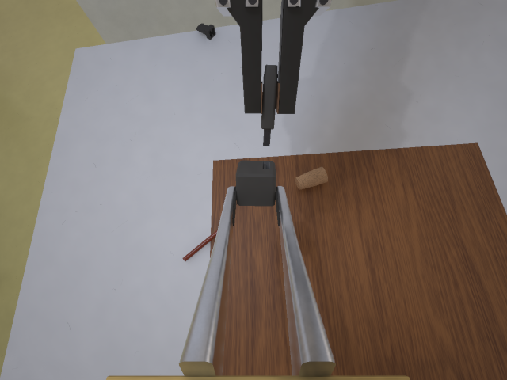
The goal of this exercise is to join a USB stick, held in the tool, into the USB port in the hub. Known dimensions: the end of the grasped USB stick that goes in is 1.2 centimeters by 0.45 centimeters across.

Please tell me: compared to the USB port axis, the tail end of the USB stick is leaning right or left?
Right

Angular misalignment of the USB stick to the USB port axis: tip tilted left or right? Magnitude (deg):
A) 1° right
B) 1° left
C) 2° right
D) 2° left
D
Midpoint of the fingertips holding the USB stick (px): [269, 110]

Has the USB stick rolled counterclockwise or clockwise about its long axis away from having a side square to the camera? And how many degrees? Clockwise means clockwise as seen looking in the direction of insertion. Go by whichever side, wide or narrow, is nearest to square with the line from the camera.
Clockwise, 1°
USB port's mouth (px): [266, 165]

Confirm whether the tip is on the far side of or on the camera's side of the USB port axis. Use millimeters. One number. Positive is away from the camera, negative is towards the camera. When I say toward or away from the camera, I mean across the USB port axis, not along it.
2

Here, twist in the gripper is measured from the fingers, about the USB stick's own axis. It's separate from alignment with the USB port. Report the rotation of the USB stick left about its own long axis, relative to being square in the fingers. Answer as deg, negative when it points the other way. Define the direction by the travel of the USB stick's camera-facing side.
3
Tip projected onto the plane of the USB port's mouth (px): [266, 164]
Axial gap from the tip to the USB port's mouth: 15 mm

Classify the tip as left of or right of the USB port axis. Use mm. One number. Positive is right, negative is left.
0

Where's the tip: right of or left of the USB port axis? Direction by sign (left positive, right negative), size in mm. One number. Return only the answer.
0
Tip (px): [266, 143]
